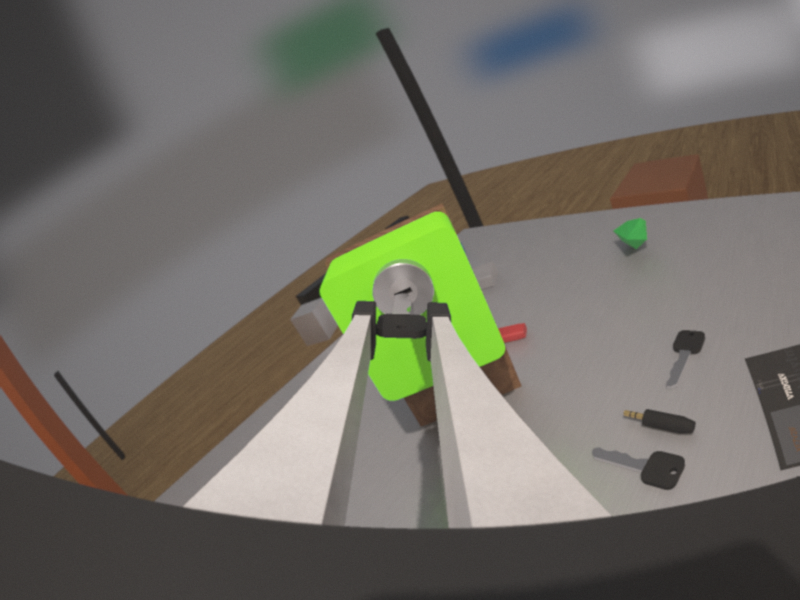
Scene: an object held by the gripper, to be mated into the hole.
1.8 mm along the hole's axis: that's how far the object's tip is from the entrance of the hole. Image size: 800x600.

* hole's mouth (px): [403, 292]
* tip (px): [404, 295]
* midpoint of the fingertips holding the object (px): [401, 323]
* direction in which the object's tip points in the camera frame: [0.03, -0.29, 0.96]
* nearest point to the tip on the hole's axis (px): [403, 294]
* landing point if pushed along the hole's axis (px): [403, 294]
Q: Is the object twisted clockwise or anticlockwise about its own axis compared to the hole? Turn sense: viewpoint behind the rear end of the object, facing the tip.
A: clockwise
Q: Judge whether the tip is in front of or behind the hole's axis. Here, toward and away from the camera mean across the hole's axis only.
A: behind
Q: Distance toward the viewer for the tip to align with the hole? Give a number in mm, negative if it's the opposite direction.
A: 0.9
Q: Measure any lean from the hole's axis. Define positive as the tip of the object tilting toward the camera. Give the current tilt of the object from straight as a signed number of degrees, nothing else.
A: -7
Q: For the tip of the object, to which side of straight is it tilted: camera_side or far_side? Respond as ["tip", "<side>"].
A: ["tip", "far_side"]
